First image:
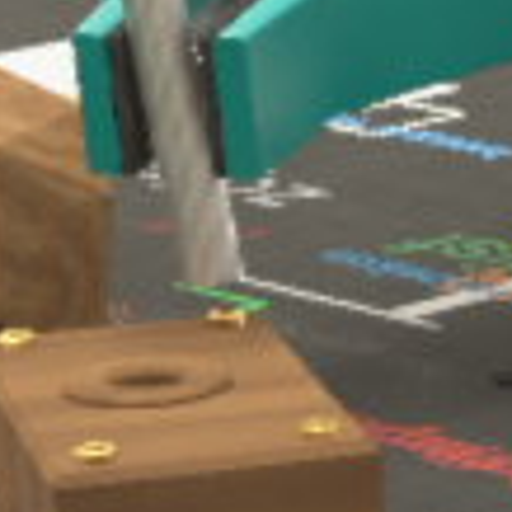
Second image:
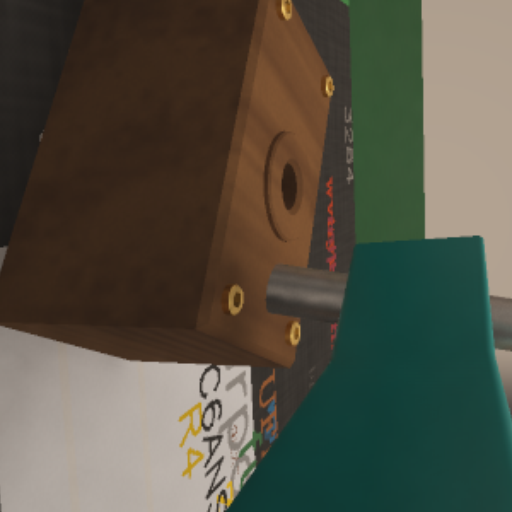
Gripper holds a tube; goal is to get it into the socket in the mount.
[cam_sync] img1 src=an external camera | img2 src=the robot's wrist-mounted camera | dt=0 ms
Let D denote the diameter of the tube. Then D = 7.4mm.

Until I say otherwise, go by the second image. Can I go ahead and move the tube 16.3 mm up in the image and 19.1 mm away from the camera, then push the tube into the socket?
No. Tilt the tube's rear end 8 deg up in the image and 5 deg towards the camera, pivoting on its tip. Then make that move, and push it straight in.
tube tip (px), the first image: (213, 280)
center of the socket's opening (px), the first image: (146, 376)
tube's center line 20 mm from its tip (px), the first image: (178, 118)
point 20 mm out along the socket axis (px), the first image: (134, 208)
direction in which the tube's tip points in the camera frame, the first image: [0.16, 0.96, 0.24]
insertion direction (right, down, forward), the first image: [0.00, 0.96, 0.28]
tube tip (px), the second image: (274, 288)
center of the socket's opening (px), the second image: (292, 186)
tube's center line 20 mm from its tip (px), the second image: (409, 308)
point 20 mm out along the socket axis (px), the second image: (403, 186)
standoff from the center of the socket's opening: 5.0 mm
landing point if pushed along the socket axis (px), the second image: (242, 287)
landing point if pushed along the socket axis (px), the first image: (216, 320)
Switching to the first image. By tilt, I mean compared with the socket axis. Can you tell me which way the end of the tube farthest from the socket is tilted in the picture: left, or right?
Left
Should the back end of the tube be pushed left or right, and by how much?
Right, 8°
